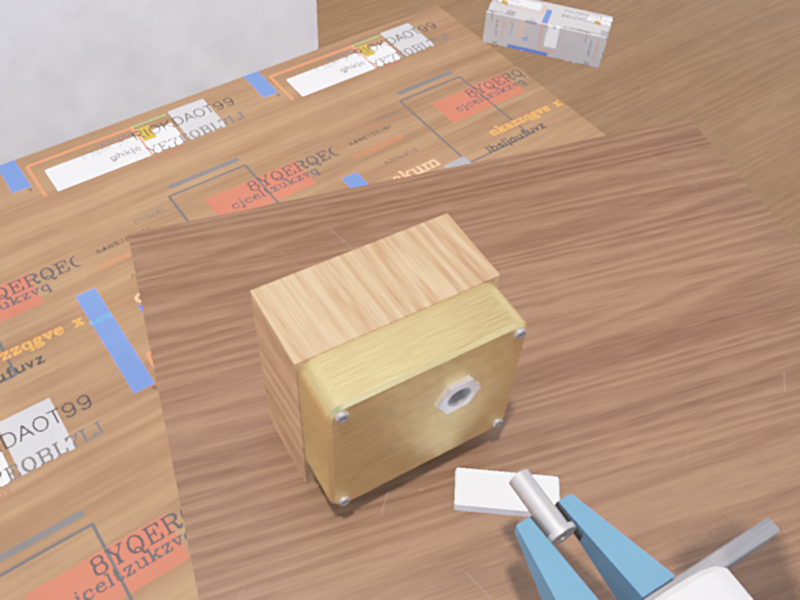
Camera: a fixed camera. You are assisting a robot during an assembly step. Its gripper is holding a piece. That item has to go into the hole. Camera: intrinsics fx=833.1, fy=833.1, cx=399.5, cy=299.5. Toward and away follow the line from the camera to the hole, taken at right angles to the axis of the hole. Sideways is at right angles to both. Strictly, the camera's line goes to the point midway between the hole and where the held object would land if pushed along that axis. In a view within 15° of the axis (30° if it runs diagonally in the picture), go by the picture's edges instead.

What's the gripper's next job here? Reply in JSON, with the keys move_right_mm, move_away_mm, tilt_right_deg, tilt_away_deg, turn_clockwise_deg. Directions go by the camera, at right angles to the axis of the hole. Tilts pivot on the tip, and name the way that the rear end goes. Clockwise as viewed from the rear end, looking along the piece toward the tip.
{"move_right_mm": -0.3, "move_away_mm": -0.7, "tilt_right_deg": 0, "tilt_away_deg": 0, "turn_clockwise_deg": 0}

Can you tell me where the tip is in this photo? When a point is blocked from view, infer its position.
[518, 477]

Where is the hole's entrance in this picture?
[459, 397]

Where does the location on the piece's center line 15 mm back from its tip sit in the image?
[542, 509]

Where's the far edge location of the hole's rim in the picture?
[462, 402]

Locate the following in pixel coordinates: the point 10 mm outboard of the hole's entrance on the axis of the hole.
[473, 416]

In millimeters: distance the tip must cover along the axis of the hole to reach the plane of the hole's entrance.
39.8 mm

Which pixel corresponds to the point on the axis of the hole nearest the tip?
[517, 477]

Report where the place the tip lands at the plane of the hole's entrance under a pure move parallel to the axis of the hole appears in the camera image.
[460, 397]

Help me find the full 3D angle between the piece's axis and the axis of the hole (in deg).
0.2
